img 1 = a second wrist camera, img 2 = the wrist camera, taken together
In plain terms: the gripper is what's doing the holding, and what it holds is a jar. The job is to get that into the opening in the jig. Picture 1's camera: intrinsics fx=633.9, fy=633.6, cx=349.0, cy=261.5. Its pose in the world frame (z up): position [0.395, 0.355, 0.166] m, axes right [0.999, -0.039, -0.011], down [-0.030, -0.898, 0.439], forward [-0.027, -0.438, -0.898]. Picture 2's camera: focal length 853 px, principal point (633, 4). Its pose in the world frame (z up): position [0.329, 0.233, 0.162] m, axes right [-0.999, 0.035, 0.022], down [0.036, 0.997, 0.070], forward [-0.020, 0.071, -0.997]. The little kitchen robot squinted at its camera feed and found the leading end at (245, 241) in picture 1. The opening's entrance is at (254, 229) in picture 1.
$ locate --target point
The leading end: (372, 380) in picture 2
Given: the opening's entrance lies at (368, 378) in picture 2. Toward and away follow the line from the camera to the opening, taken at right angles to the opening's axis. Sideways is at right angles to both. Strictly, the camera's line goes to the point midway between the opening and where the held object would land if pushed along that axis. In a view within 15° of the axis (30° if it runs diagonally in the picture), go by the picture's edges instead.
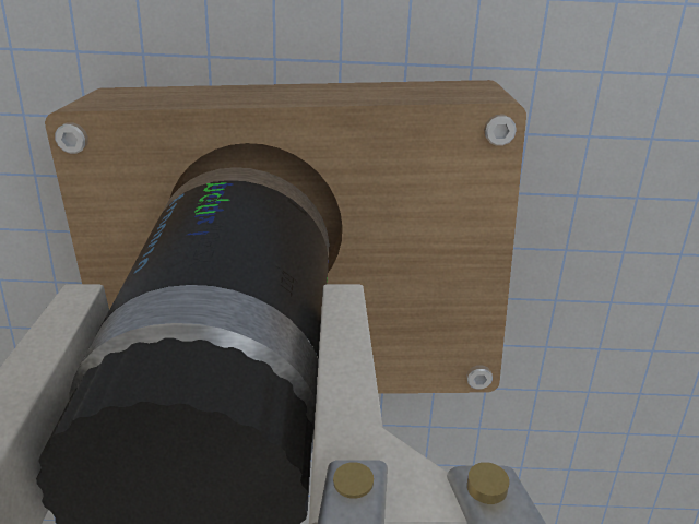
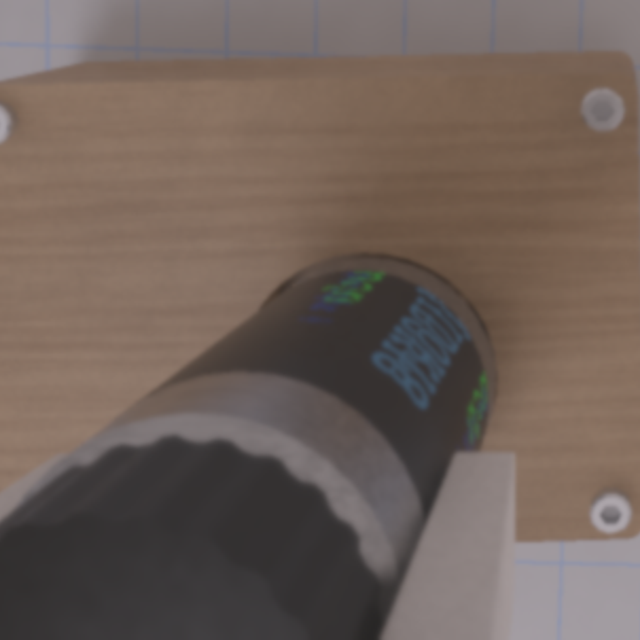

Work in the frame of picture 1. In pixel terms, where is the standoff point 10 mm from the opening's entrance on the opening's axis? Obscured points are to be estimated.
(248, 247)
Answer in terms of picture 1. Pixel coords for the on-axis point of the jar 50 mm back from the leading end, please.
(201, 400)
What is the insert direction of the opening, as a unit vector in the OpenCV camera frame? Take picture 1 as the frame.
[0.01, -0.44, 0.90]
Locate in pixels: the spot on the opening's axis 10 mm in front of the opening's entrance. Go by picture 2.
(348, 413)
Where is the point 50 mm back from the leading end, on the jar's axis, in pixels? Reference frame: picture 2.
(213, 598)
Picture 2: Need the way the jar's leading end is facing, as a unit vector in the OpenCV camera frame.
[-0.01, 0.04, 1.00]
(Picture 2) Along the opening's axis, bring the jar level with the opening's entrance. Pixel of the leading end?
(379, 369)
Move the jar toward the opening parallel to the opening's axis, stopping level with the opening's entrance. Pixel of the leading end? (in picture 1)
(248, 234)
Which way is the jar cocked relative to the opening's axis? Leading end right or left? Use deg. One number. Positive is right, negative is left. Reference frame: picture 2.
4
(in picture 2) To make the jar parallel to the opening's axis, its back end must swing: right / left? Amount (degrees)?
right, 4°
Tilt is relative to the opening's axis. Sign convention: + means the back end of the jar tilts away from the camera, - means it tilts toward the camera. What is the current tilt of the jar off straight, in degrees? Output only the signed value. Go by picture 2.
-5
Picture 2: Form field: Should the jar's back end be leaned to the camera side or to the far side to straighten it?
The back end should be leaned 5° to the far side.
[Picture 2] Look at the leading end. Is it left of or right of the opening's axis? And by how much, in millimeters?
right, 0.7 mm
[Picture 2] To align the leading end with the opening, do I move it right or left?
left
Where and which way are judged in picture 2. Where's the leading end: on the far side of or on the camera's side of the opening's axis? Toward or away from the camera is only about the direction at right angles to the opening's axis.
camera's side
